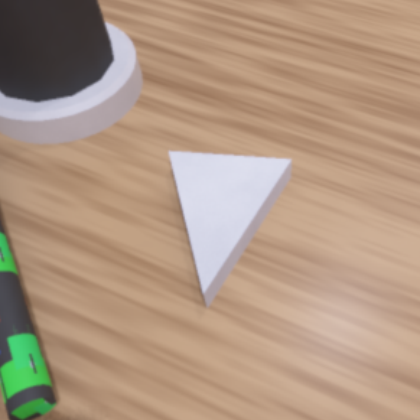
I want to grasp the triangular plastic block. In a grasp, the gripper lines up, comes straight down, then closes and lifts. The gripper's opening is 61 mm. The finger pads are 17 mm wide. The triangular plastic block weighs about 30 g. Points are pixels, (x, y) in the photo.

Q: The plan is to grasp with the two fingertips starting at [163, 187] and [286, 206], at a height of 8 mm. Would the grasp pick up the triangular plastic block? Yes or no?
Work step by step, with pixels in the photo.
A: Way in: clear.
The fingers overlap it by 6 mm from their tips.
Width at the pads: 51 mm
Once gripped, the pads press on it about 20° from head-on.
Weight: about 30 g
Center of mass: [223, 204], 4 mm horizontally from the middle of where it's gripped
The pads can hold that.
Answer: Yes
